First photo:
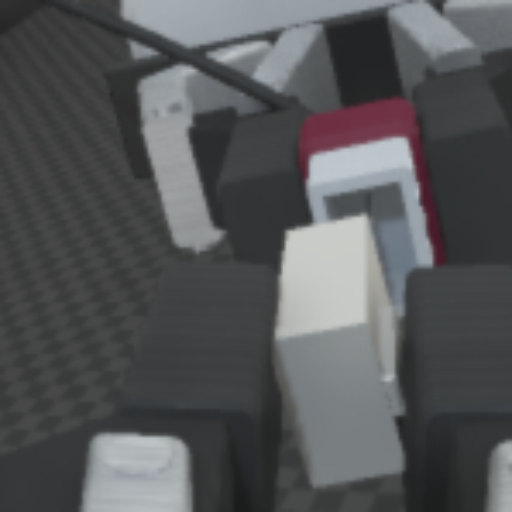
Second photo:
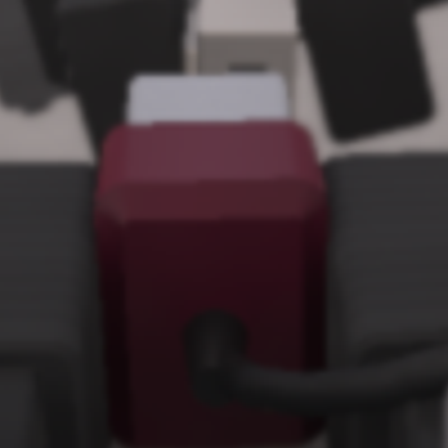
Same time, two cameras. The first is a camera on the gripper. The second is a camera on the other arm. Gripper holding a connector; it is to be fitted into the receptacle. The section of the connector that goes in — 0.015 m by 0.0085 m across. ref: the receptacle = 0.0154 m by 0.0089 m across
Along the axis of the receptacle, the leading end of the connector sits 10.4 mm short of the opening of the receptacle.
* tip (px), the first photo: (344, 282)
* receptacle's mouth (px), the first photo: (375, 249)
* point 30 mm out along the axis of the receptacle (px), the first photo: (382, 380)
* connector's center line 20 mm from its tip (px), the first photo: (339, 384)
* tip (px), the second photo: (247, 115)
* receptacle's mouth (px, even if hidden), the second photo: (210, 182)
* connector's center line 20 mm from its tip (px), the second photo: (245, 43)
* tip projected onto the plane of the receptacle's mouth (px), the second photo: (251, 165)
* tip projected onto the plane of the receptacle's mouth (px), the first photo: (344, 244)

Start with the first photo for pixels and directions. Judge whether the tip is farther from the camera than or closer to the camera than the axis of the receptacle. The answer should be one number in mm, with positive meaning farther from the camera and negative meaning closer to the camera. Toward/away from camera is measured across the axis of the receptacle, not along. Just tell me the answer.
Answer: -0.8

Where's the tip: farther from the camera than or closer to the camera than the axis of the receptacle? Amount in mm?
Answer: closer, 0.8 mm

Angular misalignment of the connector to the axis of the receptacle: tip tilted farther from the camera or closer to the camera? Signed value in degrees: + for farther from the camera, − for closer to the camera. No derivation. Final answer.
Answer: -2.5

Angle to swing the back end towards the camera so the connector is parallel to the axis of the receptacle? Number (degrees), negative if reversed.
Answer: 2.5

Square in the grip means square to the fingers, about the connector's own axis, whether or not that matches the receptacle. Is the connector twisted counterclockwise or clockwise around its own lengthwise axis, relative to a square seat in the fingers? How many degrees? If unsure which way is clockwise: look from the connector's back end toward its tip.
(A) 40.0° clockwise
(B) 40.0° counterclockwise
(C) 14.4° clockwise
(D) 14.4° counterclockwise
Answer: D

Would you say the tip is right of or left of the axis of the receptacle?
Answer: left

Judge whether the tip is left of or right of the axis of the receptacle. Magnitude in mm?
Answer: left, 3.5 mm

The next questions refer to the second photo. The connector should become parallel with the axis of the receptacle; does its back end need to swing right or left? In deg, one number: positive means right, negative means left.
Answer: -1.4

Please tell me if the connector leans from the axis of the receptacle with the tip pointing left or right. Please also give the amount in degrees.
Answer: left, 1.4°
